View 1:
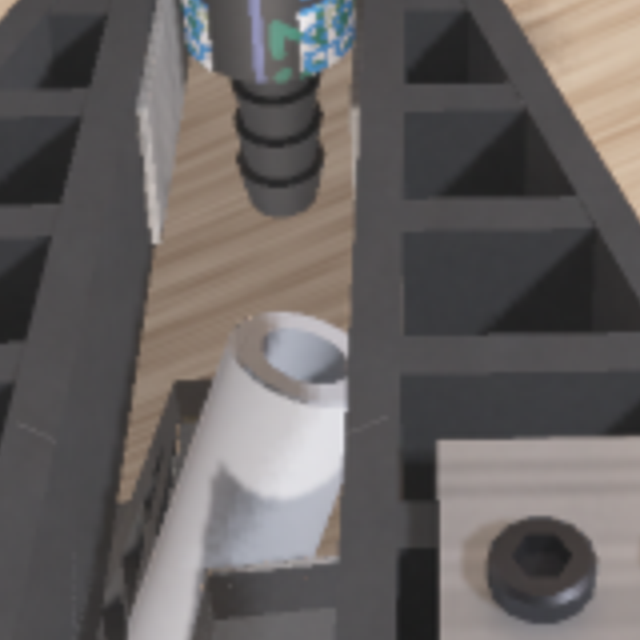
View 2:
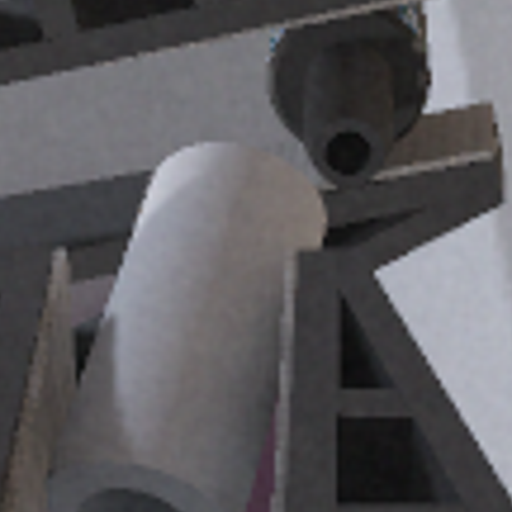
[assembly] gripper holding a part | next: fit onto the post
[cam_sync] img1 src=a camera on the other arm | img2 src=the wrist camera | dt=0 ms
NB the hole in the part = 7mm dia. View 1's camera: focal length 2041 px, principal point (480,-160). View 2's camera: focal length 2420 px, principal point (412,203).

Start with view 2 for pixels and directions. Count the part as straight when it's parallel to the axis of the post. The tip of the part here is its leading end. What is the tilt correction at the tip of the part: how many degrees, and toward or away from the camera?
23.6° away from the camera
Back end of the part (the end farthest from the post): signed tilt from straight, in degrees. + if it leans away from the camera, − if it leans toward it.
23.6°
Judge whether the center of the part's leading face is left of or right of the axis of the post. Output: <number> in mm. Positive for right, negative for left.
-7.2
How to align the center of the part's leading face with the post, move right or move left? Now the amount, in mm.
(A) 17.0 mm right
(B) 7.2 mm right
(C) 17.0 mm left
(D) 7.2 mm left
B
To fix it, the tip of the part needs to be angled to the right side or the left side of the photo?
It needs to be angled to the left side.
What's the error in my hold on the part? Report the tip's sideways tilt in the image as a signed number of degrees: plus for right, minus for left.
9.1°
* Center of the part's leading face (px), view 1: (305,355)
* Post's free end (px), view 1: (283,193)
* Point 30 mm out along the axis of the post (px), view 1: (300,456)
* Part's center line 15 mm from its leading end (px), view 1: (246,517)
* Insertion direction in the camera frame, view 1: [0.00, -0.83, -0.55]
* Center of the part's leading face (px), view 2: (239,205)
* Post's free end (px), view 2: (348,153)
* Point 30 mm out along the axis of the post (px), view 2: (345,329)
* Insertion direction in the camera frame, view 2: [-0.02, -0.36, 0.93]
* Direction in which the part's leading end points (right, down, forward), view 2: [0.17, -0.69, 0.71]
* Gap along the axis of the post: 10.0 mm
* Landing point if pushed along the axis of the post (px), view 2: (245,153)
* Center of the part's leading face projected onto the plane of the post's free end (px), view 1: (299,260)
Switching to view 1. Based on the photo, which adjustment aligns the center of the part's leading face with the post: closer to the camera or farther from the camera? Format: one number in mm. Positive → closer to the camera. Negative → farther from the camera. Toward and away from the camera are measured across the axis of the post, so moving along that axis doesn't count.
-7.1
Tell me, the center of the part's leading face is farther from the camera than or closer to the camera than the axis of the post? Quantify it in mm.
Closer, 7.1 mm
